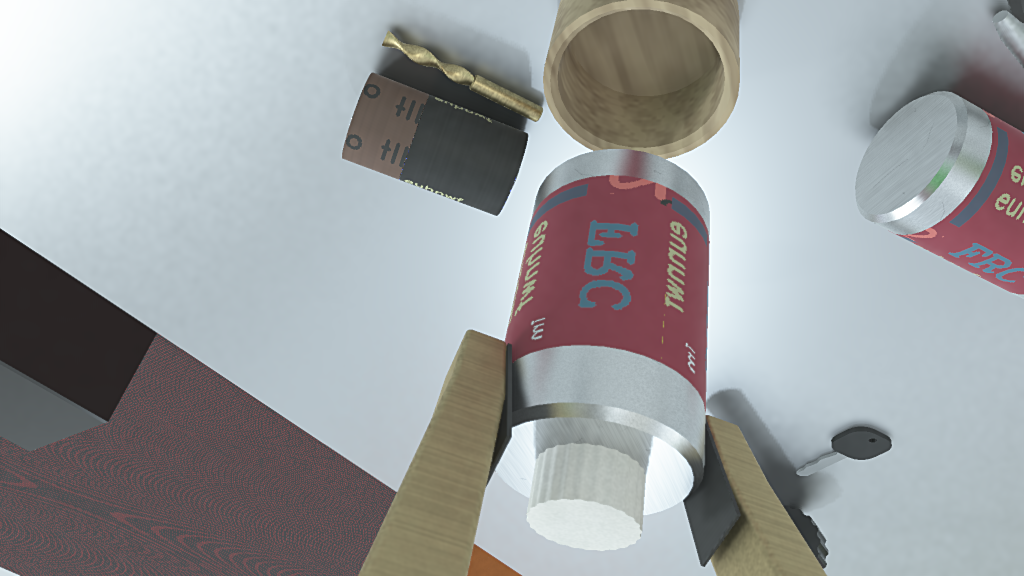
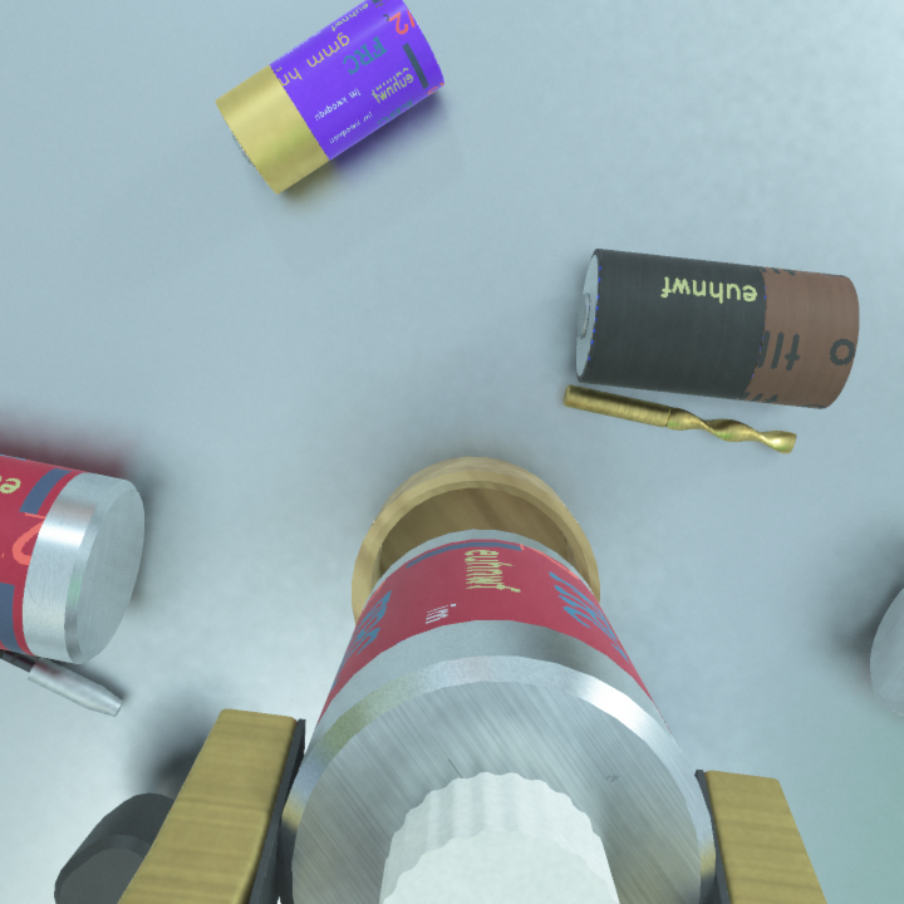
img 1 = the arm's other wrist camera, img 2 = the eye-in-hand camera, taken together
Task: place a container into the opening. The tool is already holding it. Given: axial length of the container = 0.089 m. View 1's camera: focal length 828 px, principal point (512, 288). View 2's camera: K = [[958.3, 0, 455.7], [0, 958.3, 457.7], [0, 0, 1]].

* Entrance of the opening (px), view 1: (639, 87)
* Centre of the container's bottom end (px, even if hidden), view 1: (621, 210)
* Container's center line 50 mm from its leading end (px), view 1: (602, 364)
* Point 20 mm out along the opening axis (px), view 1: (634, 129)
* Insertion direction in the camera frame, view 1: [0.17, -0.76, 0.63]
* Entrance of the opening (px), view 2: (475, 594)
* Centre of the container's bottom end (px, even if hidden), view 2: (481, 651)
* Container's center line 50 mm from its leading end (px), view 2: (488, 767)
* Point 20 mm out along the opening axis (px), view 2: (477, 617)
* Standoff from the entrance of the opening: 51 mm
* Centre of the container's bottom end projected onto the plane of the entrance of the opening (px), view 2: (476, 585)
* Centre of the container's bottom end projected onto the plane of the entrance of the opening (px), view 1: (635, 92)

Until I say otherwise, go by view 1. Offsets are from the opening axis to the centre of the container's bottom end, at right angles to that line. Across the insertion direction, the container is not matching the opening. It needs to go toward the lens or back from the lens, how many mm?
Toward the lens, 2 mm.

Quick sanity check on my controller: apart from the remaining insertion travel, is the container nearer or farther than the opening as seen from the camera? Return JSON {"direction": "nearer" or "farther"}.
{"direction": "farther"}
